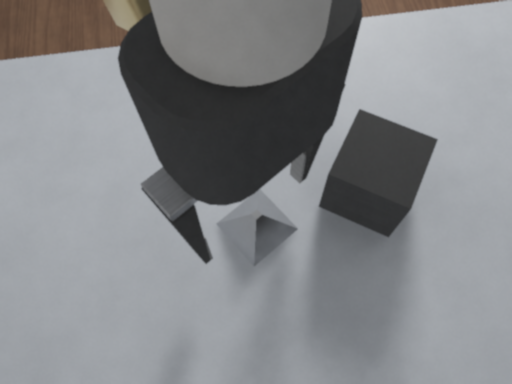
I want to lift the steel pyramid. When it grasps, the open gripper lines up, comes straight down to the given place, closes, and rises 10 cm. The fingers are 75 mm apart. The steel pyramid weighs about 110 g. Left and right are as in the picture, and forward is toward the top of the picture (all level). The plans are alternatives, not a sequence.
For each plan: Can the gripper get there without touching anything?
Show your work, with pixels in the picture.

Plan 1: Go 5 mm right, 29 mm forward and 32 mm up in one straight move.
Path of the gripper's tip: [252, 214] to [259, 152]
Height above the table: 26 mm to 58 mm
Nothing is in the way.
Answer: Yes

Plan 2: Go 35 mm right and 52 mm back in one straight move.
Path of the gripper's tip: [252, 214] to [310, 296]
Height above the table: 26 mm to 26 mm
Nothing is in the way.
Answer: Yes

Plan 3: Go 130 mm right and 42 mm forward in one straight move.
Path of the gripper's tip: [252, 214] to [444, 156]
Height above the table: 26 mm to 26 mm
After 16 mm, a finger hits the plastic cube at [344, 141].
Answer: No

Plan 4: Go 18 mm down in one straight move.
Path of the gripper's tip: [252, 214] to [253, 224]
Height above the table: 26 mm to 8 mm
Nothing is in the way.
Answer: Yes
